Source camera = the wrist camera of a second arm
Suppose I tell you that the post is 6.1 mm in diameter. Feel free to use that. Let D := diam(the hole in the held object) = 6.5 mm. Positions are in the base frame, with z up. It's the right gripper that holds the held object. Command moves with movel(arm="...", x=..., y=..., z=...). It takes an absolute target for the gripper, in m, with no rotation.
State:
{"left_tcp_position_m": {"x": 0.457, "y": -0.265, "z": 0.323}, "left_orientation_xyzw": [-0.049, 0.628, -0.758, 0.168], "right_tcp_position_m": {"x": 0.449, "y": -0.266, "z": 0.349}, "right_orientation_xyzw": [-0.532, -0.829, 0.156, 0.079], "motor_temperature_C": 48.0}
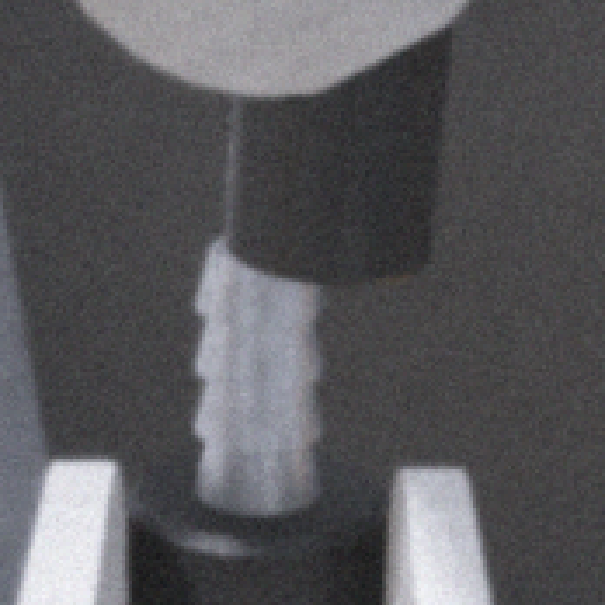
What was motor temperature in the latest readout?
48.0 C
